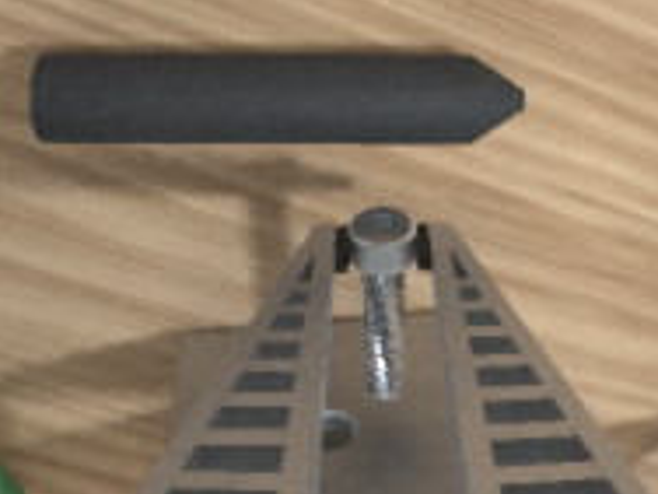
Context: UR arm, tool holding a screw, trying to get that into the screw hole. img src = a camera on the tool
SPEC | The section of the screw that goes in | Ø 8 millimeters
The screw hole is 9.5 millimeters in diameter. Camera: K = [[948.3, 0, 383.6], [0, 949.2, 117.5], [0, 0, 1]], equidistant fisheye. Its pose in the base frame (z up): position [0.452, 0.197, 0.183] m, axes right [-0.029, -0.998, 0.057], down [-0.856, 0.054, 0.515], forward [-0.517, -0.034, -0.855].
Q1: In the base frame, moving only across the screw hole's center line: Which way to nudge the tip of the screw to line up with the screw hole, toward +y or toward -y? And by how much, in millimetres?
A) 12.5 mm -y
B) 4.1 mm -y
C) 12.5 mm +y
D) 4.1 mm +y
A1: C
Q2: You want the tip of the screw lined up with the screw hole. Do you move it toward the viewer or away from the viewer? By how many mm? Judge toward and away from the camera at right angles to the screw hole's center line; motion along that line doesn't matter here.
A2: toward, 4.2 mm
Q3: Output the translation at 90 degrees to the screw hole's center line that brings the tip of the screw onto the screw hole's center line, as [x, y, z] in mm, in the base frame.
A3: [-0.6, 12.5, 5.1]
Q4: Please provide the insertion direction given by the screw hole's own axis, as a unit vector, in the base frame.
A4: [-1.00, -0.05, 0.00]
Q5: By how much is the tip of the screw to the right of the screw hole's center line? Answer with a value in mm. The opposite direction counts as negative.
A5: 12.9
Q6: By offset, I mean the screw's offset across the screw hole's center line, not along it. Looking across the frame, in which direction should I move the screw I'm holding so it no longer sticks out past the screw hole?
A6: To the left.
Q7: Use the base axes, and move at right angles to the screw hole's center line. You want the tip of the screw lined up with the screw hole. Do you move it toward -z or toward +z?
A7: +z
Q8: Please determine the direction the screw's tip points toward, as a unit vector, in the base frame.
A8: [-1.00, 0.01, 0.00]
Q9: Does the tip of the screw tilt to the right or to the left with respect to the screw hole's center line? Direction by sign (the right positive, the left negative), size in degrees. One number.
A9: -3
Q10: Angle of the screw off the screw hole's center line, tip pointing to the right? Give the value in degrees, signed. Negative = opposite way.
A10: -3
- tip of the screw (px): (386, 387)
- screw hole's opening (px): (330, 430)
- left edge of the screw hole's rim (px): (308, 432)
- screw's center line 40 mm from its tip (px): (382, 239)
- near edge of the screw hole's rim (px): (332, 446)
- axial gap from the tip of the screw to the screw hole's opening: 6.3 mm
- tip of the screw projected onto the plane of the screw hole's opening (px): (388, 406)
